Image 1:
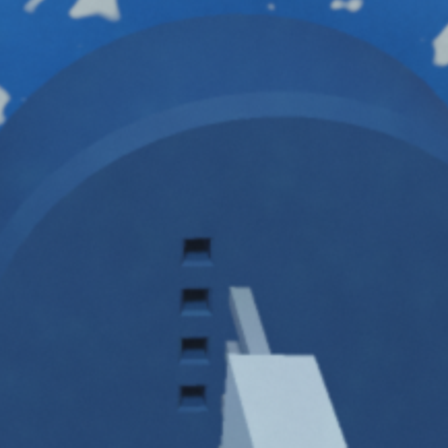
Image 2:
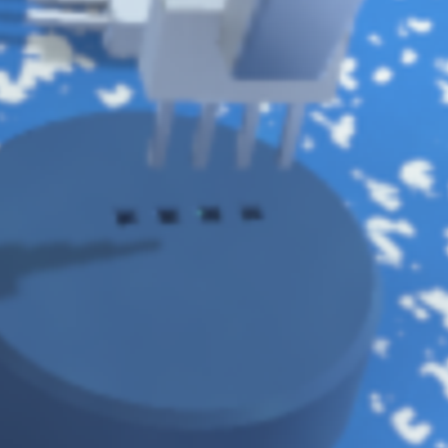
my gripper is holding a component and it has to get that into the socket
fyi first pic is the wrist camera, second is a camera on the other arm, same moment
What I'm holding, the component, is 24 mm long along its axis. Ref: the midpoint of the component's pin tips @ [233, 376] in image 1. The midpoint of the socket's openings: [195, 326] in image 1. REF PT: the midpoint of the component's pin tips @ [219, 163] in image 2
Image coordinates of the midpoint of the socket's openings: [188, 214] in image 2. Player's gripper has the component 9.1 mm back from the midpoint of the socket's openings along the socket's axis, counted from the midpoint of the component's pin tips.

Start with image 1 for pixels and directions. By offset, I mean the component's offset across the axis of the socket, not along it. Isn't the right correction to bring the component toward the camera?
No
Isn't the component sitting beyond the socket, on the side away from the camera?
No
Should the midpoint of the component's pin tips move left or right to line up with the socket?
left
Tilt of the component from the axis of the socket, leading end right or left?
right
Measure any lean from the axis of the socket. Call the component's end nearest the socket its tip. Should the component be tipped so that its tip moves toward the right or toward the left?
Its tip should move toward the left.
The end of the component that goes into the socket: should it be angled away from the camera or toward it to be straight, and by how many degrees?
Toward the camera, 1.6°
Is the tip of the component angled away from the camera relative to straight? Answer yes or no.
yes
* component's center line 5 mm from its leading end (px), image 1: [244, 417]
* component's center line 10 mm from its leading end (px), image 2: [234, 95]
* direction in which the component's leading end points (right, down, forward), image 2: [-0.03, 0.67, 0.74]
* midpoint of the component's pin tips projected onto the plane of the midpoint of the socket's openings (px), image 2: [207, 221]
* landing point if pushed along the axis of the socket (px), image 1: [211, 306]
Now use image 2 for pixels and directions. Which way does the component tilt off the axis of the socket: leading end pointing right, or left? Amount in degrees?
0.3° left
